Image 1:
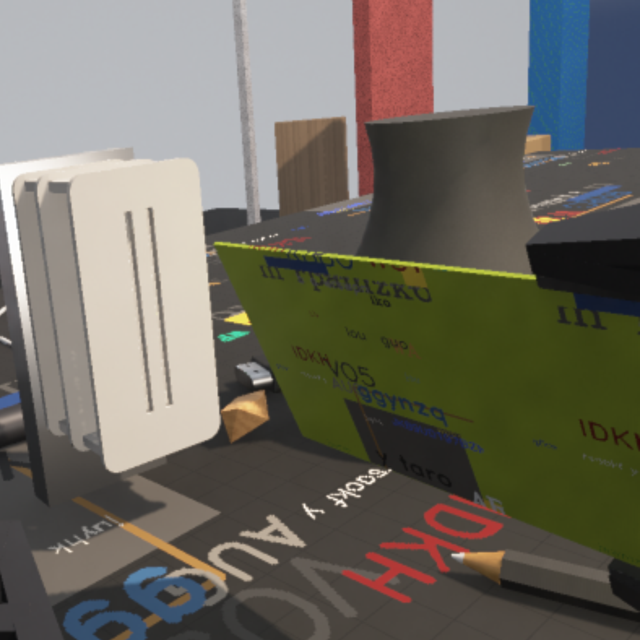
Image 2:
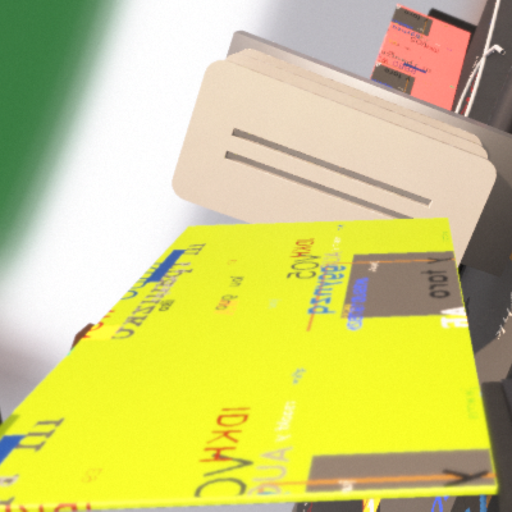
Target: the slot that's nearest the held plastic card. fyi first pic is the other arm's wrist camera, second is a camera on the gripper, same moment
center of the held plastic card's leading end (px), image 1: [261, 344]
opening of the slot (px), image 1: [159, 310]
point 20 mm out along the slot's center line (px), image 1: [204, 322]
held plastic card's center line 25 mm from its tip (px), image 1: [346, 367]
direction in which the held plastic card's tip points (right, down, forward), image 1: [-0.51, -0.15, 0.85]
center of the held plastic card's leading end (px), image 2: [319, 223]
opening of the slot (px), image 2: [333, 168]
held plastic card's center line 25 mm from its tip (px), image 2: [302, 266]
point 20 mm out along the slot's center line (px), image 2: [326, 188]
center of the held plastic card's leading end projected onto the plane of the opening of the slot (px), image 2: [335, 173]
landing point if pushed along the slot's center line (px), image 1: [156, 314]

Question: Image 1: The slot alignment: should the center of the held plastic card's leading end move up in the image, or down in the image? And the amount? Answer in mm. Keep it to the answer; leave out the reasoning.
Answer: 1.4 mm up

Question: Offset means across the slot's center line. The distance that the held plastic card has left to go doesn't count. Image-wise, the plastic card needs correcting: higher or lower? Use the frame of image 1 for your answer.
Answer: Higher

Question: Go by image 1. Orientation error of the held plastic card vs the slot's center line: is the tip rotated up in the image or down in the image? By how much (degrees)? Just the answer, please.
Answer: 1° down

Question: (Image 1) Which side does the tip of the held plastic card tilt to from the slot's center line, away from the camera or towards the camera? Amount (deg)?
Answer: 0°

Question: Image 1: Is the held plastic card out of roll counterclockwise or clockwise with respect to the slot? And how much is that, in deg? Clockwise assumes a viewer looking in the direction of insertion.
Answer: 23° counterclockwise

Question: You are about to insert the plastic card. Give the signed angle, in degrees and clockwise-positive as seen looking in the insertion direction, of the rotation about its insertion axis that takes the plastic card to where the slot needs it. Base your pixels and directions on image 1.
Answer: +23°
